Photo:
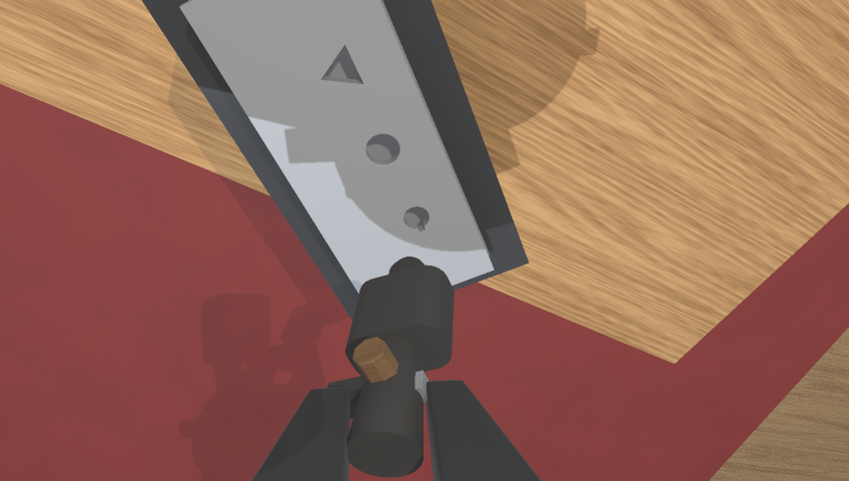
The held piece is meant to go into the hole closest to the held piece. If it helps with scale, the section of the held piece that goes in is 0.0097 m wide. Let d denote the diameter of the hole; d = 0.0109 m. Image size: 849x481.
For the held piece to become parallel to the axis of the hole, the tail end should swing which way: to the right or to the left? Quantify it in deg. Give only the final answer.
9 degrees right
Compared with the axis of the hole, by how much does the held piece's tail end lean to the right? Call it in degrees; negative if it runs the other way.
-9
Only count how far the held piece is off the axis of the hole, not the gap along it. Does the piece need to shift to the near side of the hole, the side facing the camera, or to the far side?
near
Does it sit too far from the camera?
Yes.
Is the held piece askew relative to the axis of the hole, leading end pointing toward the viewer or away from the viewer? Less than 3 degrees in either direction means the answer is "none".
none
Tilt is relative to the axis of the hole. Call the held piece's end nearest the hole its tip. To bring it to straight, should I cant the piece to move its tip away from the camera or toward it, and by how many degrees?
Tip away from the camera, 2°
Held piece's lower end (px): x=410, y=268
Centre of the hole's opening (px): x=382, y=150
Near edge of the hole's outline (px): x=381, y=134
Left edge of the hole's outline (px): x=366, y=151
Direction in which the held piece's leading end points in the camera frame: [0.07, -0.60, 0.80]
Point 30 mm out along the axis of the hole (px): x=386, y=196
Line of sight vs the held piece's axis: 40 degrees
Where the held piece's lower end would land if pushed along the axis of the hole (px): x=397, y=157
